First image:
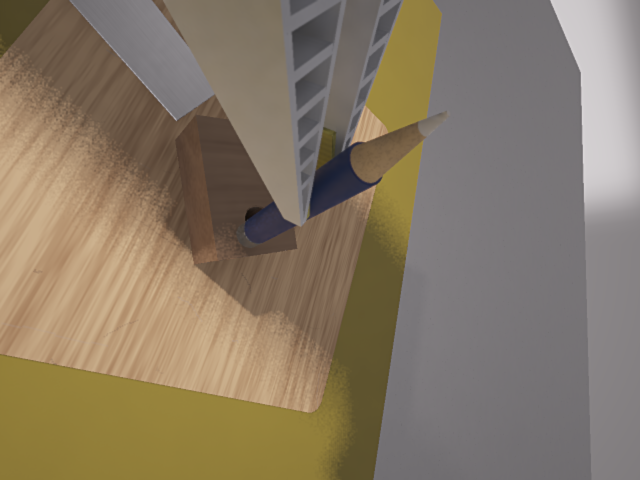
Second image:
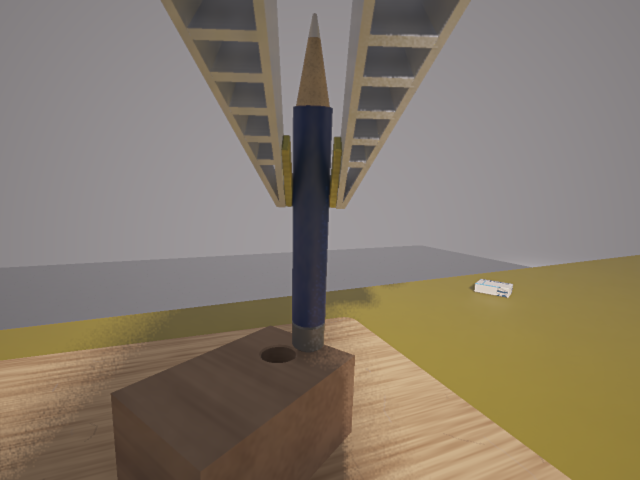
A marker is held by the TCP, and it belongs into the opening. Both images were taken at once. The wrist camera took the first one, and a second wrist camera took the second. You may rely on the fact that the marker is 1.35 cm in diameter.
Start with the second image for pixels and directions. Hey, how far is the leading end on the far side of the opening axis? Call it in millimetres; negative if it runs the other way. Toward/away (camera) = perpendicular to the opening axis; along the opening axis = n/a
1
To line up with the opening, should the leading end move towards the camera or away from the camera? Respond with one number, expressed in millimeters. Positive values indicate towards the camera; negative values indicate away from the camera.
1
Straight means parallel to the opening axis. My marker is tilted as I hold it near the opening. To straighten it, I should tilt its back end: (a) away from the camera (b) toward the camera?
a
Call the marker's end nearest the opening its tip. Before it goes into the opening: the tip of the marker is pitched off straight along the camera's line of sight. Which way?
Away from the lens
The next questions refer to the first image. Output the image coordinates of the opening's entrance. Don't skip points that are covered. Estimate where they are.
(257, 219)
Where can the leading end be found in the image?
(248, 235)
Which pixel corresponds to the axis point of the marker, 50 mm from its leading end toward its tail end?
(295, 206)
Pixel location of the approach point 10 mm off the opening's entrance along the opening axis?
(267, 216)
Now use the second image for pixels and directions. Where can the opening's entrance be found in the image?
(278, 353)
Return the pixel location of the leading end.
(308, 344)
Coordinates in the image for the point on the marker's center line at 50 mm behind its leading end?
(310, 228)
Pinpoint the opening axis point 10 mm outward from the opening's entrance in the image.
(278, 330)
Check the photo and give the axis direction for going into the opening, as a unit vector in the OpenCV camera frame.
[-0.03, 0.99, 0.16]
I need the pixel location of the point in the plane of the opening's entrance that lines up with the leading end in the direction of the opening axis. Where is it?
(307, 352)
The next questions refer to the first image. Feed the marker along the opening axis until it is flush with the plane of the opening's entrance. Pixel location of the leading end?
(245, 236)
